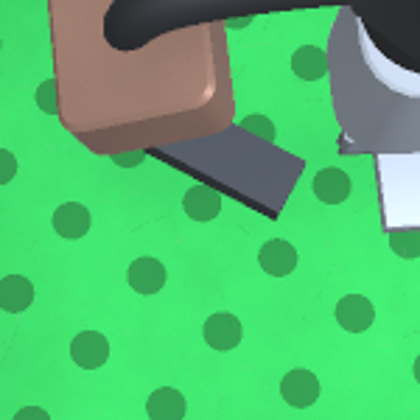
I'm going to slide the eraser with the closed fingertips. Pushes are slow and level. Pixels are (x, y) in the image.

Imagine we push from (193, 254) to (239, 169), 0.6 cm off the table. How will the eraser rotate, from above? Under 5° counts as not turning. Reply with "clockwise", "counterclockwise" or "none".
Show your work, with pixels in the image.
In the image, it goes mostly up.
The center of mass is at (224, 156).
The push's line passes right of the center of mass.
Pushing up, right of the center of mass, turns it counterclockwise.
Answer: counterclockwise
